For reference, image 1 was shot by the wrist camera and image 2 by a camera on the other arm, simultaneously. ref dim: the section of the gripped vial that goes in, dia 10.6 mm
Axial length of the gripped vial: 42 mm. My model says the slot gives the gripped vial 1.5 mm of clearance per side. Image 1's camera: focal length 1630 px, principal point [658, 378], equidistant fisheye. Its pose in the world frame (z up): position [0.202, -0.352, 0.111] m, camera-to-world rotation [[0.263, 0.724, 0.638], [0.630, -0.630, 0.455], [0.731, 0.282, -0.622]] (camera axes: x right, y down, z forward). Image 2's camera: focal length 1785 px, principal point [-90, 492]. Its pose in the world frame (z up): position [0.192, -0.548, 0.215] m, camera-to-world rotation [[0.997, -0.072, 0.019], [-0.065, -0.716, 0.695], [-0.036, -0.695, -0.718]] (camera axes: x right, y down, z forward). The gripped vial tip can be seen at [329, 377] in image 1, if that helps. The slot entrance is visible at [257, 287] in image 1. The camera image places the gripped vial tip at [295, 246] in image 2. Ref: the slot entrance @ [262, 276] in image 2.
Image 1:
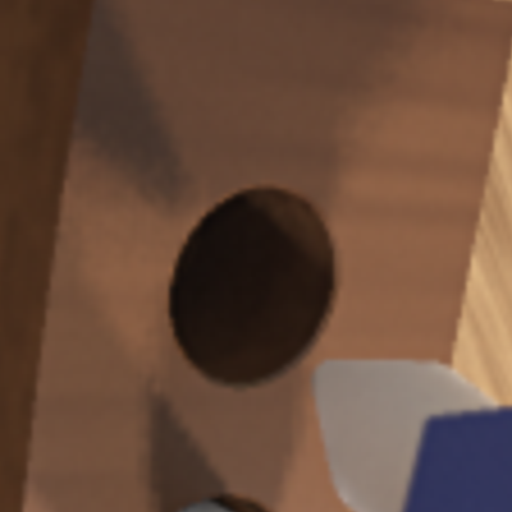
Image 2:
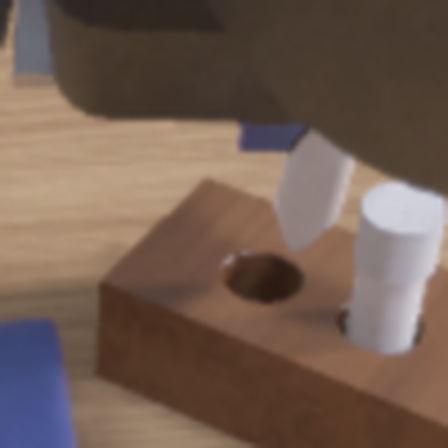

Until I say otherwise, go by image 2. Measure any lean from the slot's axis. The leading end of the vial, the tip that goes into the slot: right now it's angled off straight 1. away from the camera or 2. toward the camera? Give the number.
1
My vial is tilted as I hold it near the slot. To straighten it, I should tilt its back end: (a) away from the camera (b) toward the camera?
a
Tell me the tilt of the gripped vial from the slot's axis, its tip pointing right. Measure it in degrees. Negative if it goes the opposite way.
-5
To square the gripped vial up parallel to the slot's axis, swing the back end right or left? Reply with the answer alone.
left
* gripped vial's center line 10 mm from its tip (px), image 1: [408, 443]
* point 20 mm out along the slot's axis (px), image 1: [445, 370]
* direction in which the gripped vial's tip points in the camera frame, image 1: [-0.63, -0.41, 0.66]
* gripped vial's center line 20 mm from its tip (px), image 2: [319, 158]
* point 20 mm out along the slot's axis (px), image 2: [275, 179]
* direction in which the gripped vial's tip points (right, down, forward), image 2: [-0.01, 0.58, 0.82]
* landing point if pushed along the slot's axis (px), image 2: [290, 279]
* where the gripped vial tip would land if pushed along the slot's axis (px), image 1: [270, 348]
